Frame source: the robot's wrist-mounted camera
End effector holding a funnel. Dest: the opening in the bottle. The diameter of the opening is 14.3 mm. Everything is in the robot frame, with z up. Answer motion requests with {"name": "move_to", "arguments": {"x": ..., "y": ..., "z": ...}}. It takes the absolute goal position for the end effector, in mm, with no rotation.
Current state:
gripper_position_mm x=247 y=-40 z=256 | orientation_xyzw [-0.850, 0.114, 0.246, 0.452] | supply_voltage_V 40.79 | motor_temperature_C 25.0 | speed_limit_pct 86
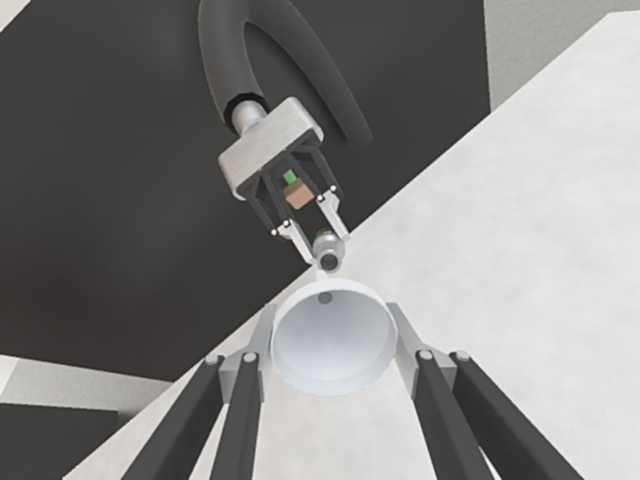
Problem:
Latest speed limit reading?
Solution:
86%
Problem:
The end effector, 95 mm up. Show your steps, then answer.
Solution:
Now at x=247 y=-40 z=256
Move by x=0 y=0 z=95
x: 247 + 0 = 247
y: -40 + 0 = -40
z: 256 + 95 = 351
Answer: {"name": "move_to", "arguments": {"x": 247, "y": -40, "z": 351}}
